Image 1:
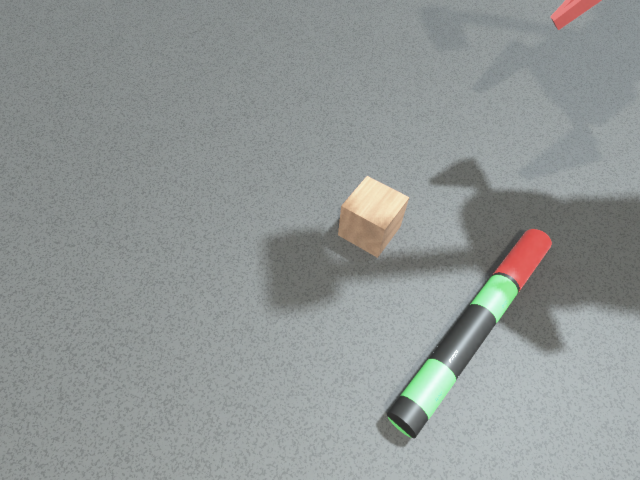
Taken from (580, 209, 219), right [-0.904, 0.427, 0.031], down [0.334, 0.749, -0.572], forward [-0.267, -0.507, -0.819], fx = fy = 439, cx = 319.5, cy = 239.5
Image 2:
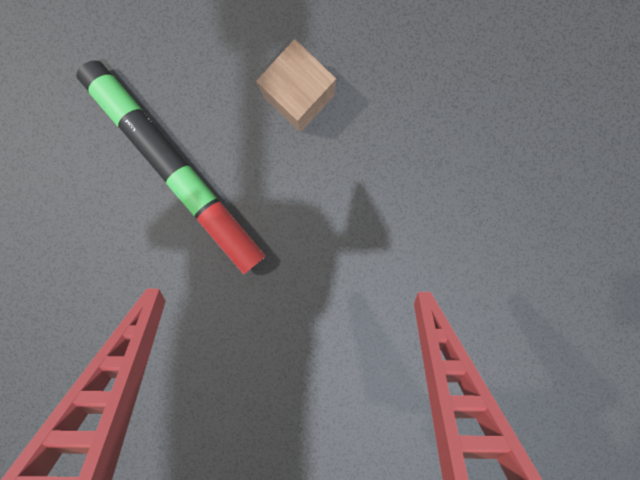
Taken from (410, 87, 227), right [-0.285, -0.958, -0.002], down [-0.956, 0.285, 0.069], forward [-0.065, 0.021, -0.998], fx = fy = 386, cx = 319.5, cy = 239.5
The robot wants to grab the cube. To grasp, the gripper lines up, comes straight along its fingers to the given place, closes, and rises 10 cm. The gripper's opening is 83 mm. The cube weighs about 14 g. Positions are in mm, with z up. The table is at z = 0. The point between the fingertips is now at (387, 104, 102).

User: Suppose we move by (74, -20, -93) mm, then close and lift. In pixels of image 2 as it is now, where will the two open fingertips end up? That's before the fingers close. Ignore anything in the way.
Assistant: (223, 123) and (372, 124)

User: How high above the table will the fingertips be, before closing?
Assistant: 8 mm

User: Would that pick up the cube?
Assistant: No.
